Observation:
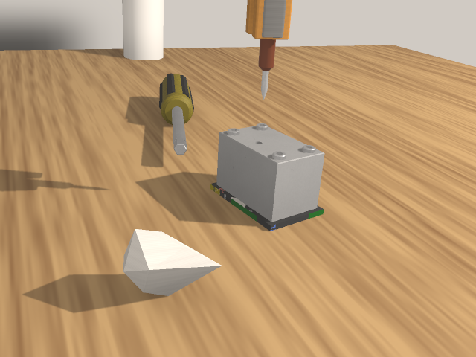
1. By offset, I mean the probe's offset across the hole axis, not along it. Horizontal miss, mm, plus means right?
0.8 mm

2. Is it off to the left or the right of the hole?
right
